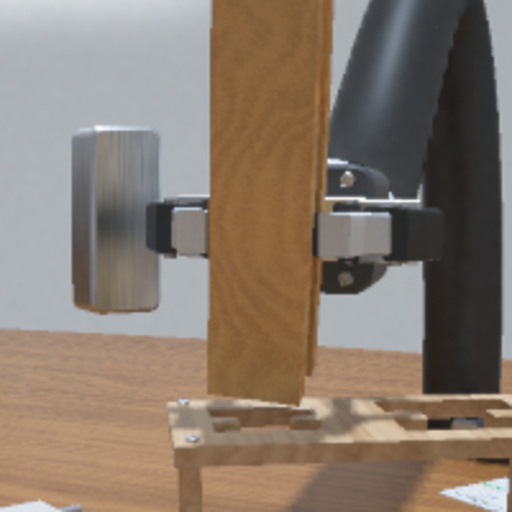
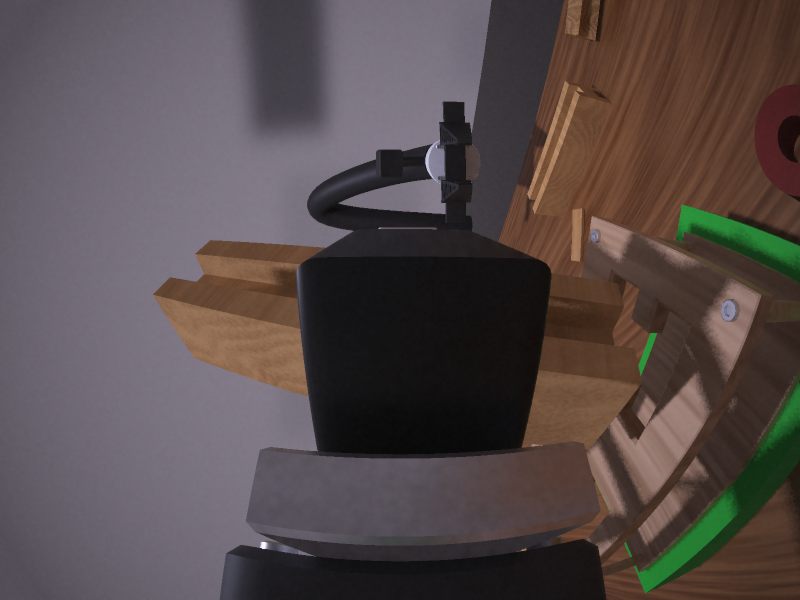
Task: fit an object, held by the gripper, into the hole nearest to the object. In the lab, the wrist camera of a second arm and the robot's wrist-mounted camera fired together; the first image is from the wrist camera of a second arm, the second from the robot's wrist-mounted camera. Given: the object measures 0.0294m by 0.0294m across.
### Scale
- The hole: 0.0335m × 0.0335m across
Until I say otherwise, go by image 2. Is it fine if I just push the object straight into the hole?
No. Swing the object's back end 9° toward the bottom of the picture and 15° nearer to the camera, pivoting on its leading end. Twist it 19° anticlockwise, as seen from its back end. Move the object 3.6 mm toward the top of the picture and 5.4 mm further from the camera. Then push it straight in.
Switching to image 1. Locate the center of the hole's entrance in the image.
(265, 418)
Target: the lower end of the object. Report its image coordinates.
(262, 379)
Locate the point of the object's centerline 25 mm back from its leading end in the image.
(265, 308)
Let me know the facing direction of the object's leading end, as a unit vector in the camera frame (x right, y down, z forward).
[0.00, 0.85, 0.52]
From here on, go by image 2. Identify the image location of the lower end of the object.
(606, 368)
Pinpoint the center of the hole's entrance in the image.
(627, 353)
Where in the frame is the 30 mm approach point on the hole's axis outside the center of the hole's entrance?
(530, 357)
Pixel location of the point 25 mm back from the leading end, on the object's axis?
(509, 355)
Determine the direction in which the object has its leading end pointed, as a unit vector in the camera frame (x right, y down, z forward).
[0.95, 0.13, -0.27]
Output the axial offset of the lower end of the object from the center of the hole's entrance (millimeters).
11.5
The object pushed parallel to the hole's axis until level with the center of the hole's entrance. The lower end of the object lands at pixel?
(640, 366)
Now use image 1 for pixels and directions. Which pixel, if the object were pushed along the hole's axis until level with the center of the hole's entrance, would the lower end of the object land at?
(263, 414)
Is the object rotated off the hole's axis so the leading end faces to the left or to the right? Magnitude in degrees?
2° left
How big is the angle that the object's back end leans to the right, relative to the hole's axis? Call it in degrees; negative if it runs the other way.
+2
